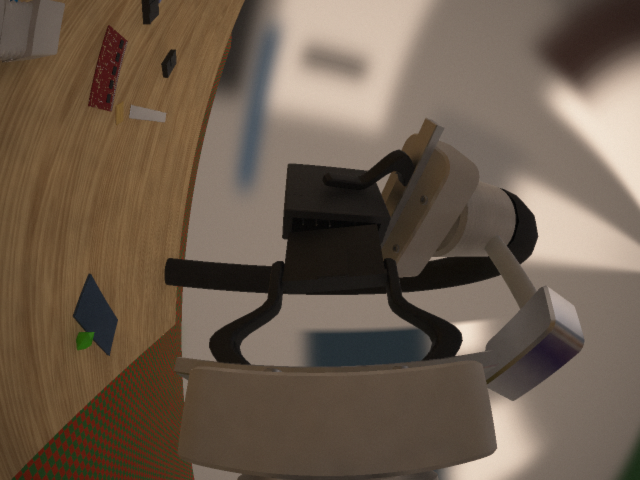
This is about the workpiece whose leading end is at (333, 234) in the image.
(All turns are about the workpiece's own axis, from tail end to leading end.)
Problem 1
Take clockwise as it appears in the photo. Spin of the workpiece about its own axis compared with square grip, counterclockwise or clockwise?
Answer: counterclockwise
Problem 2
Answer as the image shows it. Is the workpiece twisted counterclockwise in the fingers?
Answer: yes
